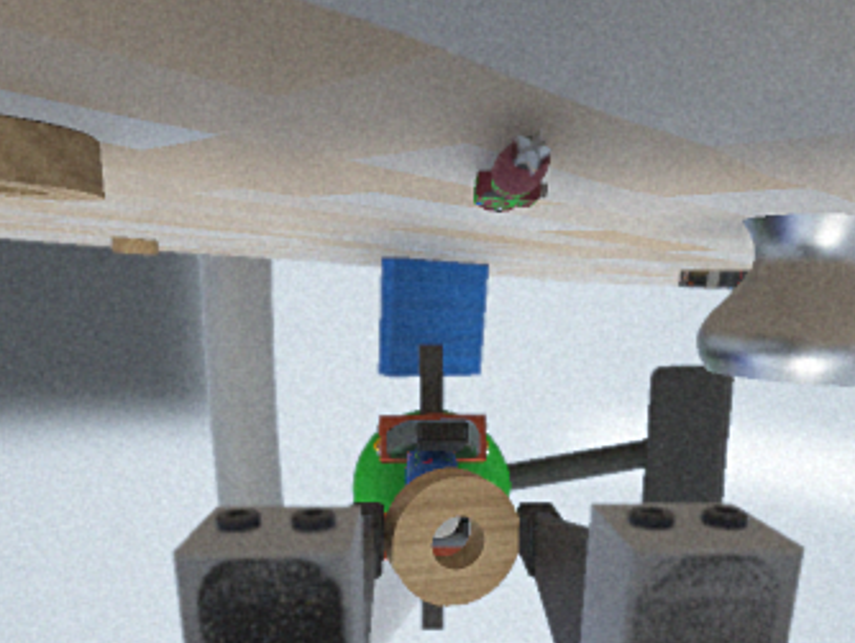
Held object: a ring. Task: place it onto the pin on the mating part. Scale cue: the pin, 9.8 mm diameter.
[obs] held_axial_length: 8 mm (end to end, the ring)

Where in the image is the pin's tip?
(438, 518)

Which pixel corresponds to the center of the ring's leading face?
(445, 531)

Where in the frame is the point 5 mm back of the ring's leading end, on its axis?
(453, 538)

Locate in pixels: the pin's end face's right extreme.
(459, 515)

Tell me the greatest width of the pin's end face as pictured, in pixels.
42 px

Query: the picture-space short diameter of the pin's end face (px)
40 px

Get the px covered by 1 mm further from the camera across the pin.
4.1

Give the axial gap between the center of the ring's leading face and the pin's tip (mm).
22.3 mm

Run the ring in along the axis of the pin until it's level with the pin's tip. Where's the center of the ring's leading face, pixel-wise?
(440, 501)

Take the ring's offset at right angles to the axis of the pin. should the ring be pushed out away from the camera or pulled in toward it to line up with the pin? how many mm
pushed out away from the camera, 3.8 mm

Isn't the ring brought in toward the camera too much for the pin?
Yes

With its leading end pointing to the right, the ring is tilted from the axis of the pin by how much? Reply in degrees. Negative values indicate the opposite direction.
-16

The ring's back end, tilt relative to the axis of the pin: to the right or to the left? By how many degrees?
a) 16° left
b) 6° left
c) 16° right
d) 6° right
c

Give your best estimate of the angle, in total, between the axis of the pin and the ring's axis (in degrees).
16°
